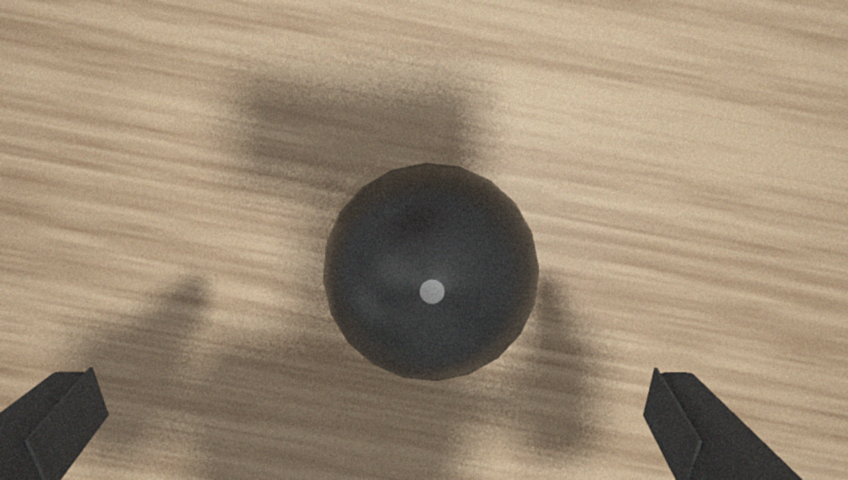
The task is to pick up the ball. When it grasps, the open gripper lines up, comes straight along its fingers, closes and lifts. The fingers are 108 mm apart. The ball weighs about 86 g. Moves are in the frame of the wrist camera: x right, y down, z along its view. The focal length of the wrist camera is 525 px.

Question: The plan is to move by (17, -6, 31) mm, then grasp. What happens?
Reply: It slips out as the fingers close.

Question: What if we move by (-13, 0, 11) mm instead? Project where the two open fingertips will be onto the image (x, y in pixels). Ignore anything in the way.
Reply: (74, 376) and (568, 377)
